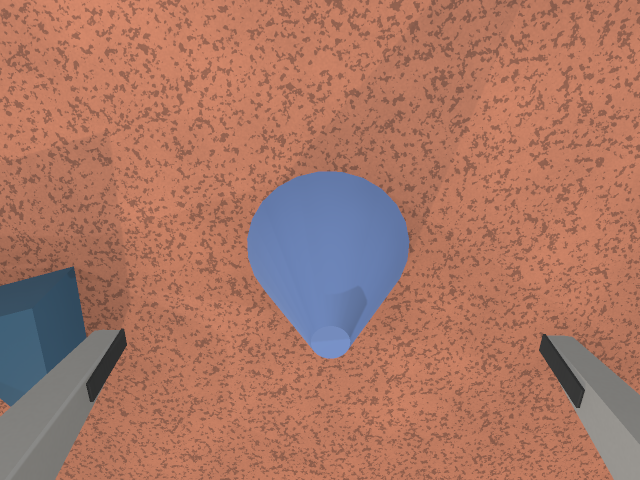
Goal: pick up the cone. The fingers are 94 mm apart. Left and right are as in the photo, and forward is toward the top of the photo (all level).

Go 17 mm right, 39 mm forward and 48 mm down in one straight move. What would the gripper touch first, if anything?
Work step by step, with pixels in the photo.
Path of the gripper's tip: [333, 339] to [391, 123]
Height above the table: 65 mm to 17 mm
Nothing is in the way.
Answer: Nothing
